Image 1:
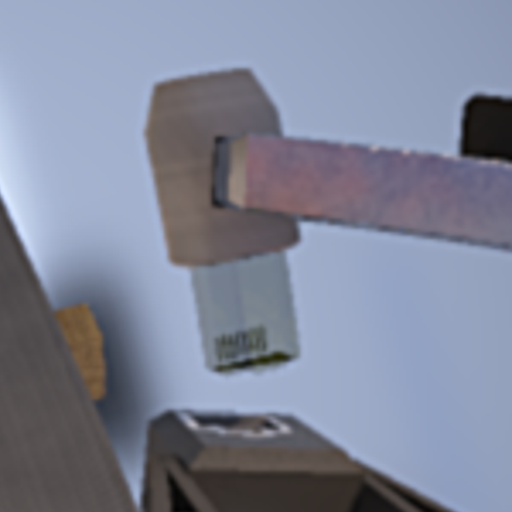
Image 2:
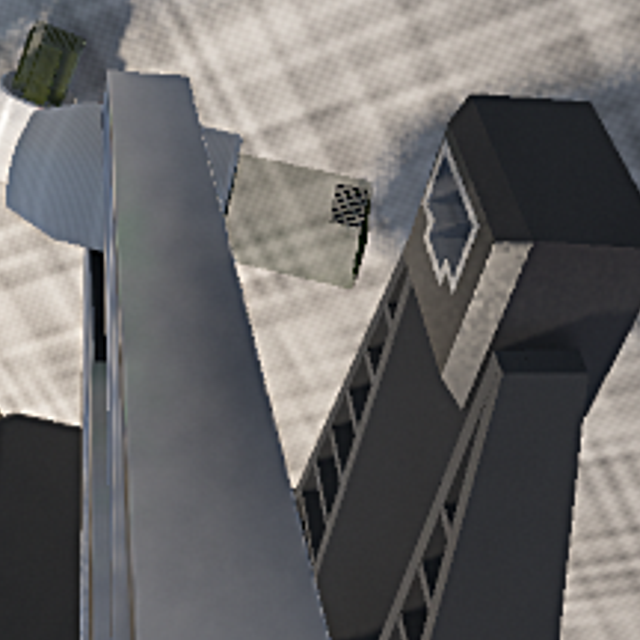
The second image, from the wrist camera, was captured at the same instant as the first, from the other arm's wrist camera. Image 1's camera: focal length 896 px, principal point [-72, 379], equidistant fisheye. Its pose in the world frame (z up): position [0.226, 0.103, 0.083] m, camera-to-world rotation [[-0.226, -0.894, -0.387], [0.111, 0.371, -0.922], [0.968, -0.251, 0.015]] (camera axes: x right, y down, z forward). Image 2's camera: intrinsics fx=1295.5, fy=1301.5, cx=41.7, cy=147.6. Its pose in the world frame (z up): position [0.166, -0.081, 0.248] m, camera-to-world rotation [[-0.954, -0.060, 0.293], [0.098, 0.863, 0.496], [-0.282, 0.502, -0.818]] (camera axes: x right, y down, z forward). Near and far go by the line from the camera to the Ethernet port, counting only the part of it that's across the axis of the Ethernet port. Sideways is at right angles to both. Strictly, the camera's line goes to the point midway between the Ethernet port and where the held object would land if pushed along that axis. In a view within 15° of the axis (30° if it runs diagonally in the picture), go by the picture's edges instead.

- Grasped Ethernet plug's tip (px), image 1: [253, 363]
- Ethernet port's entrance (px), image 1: [233, 422]
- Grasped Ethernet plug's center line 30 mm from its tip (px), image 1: [215, 141]
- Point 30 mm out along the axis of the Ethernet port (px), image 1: [252, 206]
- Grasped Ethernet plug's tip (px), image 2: [363, 234]
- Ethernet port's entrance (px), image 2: [449, 214]
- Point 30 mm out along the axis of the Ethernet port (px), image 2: [174, 195]
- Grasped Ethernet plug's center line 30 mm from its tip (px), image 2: [96, 175]
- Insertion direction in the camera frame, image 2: [1.00, 0.07, 0.04]
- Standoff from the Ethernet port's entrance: 8.9 mm
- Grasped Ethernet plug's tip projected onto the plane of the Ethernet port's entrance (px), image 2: [443, 240]
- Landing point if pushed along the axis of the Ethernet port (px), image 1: [246, 427]
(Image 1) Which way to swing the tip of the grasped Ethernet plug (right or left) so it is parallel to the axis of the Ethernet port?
Left
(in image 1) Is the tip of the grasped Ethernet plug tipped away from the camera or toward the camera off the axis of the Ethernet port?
Away
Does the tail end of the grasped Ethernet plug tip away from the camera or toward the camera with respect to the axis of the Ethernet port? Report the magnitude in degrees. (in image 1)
Toward, 6 deg
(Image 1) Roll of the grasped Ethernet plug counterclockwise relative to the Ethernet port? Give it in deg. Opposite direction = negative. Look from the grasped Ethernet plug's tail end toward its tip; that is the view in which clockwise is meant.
6
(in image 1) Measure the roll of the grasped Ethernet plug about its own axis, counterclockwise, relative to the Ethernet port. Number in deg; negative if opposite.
6
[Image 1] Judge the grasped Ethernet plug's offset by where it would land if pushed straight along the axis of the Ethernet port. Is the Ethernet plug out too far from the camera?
No
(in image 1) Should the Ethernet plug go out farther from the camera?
Yes
